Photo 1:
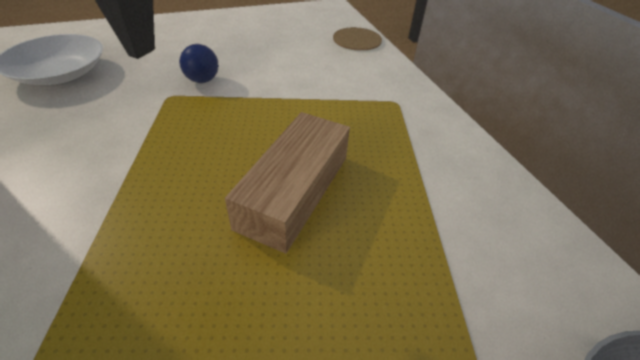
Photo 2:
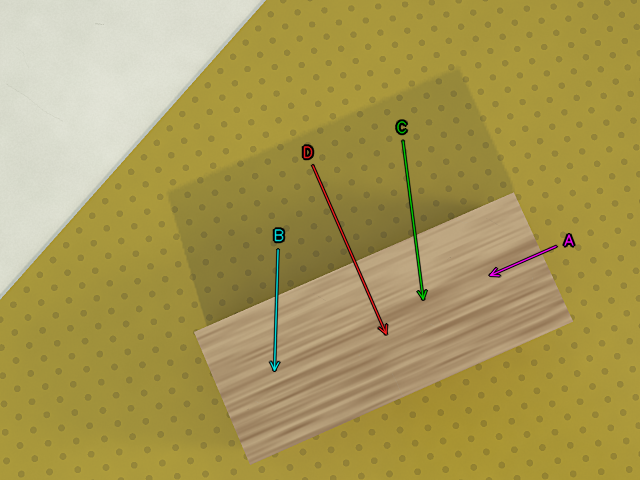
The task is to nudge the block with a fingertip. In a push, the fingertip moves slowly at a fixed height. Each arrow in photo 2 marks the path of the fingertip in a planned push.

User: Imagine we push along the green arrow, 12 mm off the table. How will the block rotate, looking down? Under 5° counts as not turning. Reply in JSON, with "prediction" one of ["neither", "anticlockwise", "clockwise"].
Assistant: {"prediction": "clockwise"}
